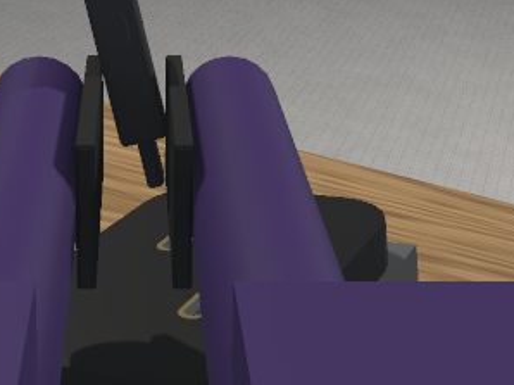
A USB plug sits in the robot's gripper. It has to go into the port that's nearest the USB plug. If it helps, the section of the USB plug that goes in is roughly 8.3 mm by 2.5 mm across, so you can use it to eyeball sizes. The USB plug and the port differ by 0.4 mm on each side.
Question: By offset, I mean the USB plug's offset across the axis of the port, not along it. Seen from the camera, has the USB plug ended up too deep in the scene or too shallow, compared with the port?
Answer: Too shallow
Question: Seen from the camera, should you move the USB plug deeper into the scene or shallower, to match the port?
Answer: Deeper
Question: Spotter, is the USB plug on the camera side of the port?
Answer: Yes
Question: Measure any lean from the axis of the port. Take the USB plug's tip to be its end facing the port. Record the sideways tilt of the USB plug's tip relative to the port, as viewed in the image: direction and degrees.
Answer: Right, 8°
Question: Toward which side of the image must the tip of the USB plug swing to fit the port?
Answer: Left
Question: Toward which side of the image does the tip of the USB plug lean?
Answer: Right
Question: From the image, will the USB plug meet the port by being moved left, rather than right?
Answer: No
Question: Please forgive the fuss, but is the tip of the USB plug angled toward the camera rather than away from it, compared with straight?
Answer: Yes
